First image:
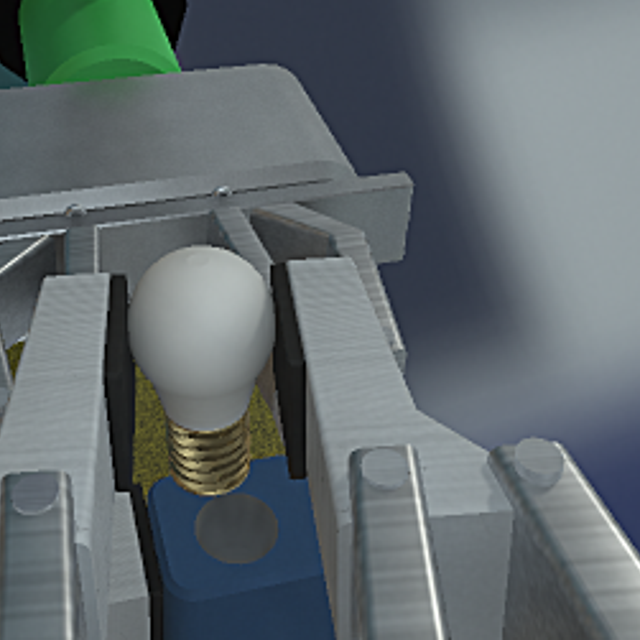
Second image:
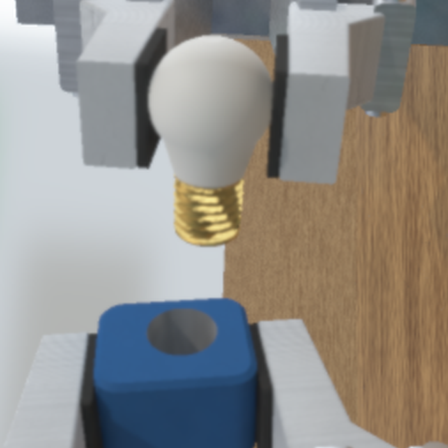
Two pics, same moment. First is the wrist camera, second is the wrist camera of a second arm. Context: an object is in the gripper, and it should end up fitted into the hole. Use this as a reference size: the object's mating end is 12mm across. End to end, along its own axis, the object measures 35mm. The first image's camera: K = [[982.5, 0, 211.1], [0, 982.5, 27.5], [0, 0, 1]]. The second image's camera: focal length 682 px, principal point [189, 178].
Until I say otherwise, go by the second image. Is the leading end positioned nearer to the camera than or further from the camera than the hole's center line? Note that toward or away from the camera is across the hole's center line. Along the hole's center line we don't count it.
further
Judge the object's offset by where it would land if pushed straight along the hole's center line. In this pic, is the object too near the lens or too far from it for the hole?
Too far
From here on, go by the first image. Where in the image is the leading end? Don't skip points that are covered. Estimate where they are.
[210, 464]
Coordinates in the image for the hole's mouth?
[236, 527]
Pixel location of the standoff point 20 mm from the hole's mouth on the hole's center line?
[238, 427]
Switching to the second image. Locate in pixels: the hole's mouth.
[181, 330]
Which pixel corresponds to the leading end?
[207, 229]
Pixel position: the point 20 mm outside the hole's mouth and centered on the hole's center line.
[177, 240]
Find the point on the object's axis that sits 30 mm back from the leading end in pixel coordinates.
[212, 68]
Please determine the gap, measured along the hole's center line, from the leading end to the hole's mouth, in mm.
18.8 mm
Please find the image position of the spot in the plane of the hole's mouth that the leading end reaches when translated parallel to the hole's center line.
[208, 312]
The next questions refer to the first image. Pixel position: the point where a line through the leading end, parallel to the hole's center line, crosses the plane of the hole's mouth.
[209, 560]
